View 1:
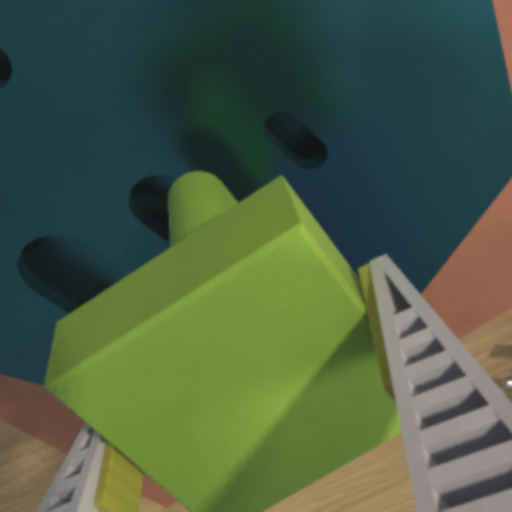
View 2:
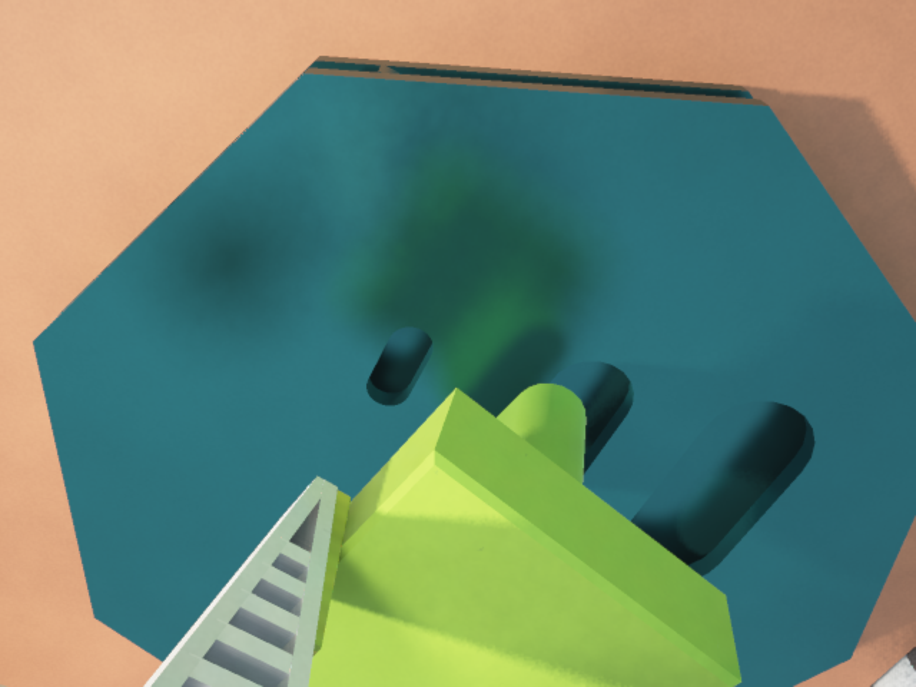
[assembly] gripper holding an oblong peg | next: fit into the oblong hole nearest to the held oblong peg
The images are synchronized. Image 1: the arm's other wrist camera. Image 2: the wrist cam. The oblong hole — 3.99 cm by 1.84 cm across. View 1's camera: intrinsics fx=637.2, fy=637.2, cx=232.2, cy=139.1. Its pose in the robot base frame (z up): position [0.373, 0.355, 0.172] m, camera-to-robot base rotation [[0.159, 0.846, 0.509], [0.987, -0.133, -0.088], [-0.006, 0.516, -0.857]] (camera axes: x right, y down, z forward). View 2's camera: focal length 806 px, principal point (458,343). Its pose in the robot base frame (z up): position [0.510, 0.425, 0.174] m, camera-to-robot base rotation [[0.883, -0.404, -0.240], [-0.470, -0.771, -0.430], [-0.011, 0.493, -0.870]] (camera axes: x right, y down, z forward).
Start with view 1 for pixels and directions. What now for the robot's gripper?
Swing the oblong peg's rear end 6° left and 8° away from the camera, pivoting on its tip. Roll it 11° counterclockwise, as seen from its rear end. Move the oblong peg 8 mm left and 10 mm away from the camera. Then slide it straight in.
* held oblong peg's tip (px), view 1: (222,226)
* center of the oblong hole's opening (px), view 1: (191,225)
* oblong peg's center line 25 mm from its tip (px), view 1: (233,287)
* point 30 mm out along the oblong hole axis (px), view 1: (183,305)
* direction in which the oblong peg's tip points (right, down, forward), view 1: [-0.12, -0.40, 0.91]
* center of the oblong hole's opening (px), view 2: (563,436)
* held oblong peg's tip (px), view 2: (513,450)
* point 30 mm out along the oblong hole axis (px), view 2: (580,534)
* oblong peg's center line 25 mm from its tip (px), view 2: (497,529)
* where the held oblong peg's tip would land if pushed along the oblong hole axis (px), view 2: (510,415)
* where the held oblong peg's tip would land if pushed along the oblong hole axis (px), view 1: (223,198)
